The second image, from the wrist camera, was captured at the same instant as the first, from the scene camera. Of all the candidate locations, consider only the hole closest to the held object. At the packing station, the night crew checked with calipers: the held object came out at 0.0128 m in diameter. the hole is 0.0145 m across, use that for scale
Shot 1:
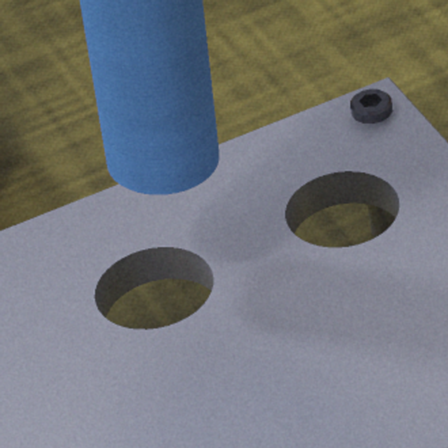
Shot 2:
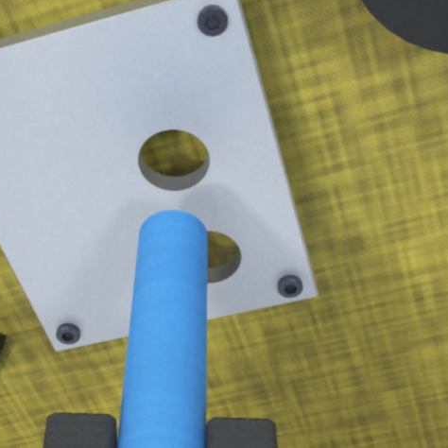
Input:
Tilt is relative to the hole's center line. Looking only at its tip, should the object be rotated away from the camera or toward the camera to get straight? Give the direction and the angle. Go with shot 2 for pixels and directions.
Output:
Away from the camera, 5°
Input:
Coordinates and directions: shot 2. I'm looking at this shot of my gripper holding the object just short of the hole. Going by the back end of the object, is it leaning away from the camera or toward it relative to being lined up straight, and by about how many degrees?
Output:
Away from the camera, 5°
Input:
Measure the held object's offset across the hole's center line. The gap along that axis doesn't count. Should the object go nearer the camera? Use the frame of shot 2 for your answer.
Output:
Yes
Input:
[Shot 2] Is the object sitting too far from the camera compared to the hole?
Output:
Yes
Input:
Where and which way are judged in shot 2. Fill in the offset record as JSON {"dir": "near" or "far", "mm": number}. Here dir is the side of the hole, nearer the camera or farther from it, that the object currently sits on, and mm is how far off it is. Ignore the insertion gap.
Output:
{"dir": "far", "mm": 4.8}
